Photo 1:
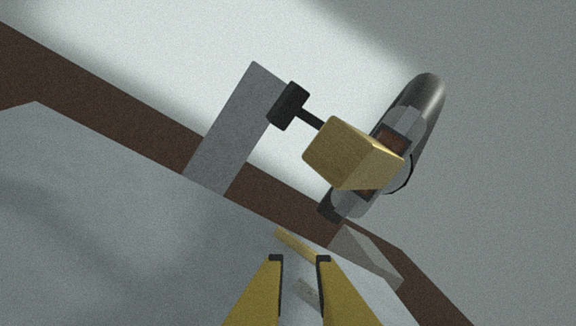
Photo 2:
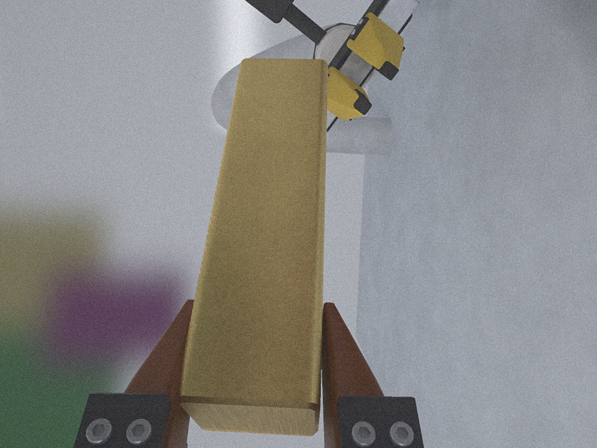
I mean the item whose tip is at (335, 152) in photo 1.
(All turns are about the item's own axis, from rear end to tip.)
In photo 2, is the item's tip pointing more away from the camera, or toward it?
away
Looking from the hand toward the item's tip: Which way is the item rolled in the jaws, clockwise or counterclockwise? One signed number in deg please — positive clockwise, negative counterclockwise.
-4
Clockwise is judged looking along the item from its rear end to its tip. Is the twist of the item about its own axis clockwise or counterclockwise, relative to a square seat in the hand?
counterclockwise
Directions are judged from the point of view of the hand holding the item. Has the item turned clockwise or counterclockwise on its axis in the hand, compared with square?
counterclockwise
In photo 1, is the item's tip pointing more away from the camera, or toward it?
toward
